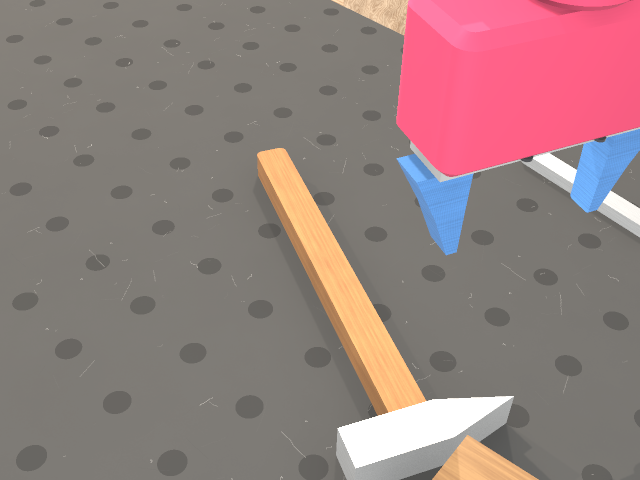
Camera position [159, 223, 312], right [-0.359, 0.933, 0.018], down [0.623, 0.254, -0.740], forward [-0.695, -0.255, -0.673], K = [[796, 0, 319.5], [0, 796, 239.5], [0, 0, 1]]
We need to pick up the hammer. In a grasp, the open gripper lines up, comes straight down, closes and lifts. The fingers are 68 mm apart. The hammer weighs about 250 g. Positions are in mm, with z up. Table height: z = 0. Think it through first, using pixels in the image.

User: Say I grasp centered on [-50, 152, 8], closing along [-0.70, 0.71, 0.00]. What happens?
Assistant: Open fingertips: [259, 429] and [394, 382]
Their height above the table: 8 mm
Way in: a finger hits the hammer at [398, 363].
Answer: A finger hits the hammer on the way in.
